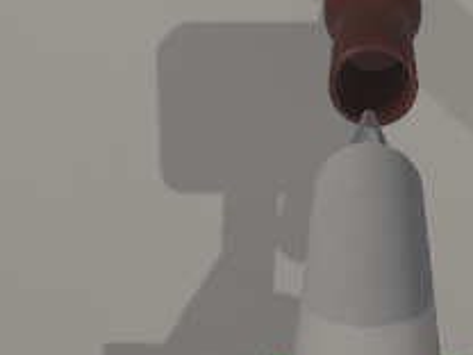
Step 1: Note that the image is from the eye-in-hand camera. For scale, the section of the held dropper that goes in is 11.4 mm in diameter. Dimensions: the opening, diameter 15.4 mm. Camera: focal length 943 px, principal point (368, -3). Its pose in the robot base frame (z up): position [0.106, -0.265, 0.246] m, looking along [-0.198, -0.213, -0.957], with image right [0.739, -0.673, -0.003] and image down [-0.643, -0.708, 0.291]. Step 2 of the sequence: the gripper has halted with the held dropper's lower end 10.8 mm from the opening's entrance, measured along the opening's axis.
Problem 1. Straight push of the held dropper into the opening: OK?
Yes. It's lined up and straight, so push it straight in.
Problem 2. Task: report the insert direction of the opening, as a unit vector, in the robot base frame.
[0.00, 0.00, -1.00]
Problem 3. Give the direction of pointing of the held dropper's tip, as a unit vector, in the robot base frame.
[0.00, 0.00, -1.00]
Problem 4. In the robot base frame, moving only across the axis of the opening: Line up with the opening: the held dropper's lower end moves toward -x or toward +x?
+x
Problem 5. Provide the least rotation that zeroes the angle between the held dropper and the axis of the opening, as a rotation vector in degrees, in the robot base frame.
[0, 0, 0]
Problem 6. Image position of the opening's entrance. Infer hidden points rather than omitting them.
(373, 86)
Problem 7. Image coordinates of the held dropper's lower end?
(368, 115)
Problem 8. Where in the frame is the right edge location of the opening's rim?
(411, 86)
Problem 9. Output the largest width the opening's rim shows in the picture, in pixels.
77
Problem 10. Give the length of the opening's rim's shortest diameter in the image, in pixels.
71
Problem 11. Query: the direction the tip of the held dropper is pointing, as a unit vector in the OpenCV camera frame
[0.00, -0.29, 0.96]
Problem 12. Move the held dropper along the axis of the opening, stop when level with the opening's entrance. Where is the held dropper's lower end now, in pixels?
(369, 93)
